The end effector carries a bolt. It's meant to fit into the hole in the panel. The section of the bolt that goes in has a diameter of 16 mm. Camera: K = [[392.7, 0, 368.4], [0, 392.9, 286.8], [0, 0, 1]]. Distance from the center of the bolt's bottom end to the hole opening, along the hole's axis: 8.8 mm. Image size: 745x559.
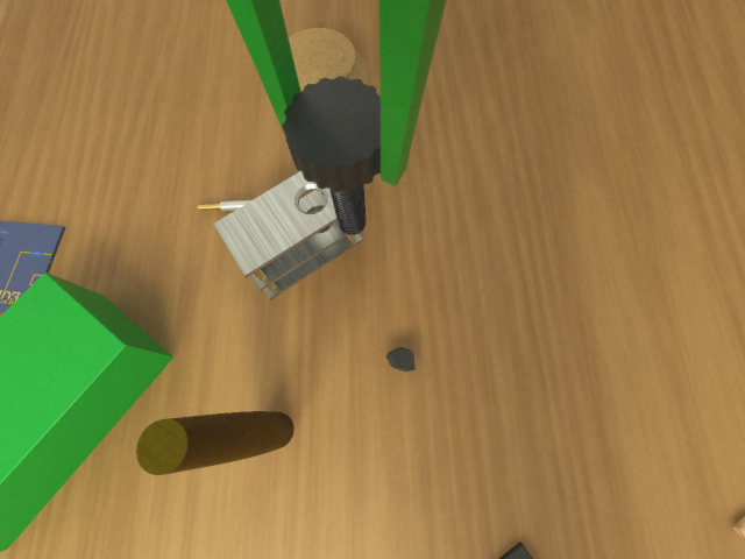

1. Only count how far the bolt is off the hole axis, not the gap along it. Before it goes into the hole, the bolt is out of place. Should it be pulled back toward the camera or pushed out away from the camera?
Pushed out

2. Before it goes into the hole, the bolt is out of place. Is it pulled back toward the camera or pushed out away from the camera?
Pulled back

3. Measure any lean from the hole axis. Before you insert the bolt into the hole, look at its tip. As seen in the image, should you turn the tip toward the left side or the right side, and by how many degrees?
The right side, 2 degrees

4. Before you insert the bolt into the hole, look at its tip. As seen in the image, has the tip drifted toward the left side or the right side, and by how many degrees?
The left side, 2 degrees

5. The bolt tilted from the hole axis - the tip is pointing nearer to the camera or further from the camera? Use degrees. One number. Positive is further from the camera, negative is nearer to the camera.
2

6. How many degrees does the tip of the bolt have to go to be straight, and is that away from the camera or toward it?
2°, toward the camera

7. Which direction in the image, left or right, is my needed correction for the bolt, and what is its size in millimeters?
Left, 18.2 mm

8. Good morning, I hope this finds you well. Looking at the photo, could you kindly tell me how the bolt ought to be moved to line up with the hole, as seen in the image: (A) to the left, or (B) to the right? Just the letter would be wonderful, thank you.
A
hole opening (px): x=311, y=199
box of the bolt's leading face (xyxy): [339, 210, 365, 234]
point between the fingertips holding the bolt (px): x=344, y=152
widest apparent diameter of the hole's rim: 28 px
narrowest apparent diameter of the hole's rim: 24 px
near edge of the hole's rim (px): x=314, y=210
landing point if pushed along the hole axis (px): x=353, y=229
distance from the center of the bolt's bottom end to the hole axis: 32.8 mm
